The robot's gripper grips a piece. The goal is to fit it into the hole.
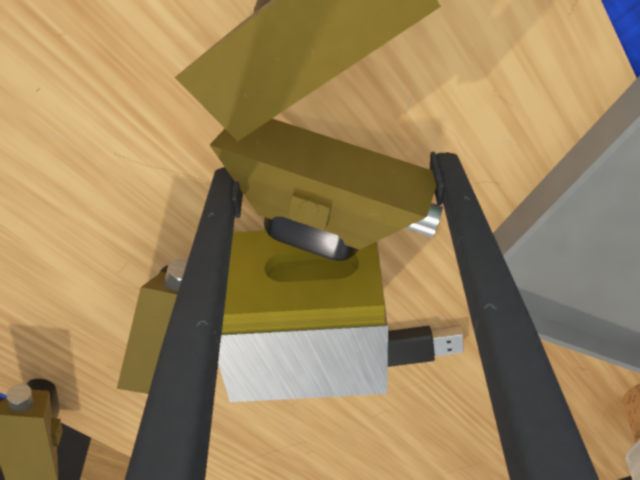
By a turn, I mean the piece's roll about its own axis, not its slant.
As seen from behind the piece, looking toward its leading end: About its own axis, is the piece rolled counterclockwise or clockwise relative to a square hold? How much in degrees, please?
clockwise, 18 degrees
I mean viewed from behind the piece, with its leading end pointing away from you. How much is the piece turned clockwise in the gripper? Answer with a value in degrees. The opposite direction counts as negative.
18
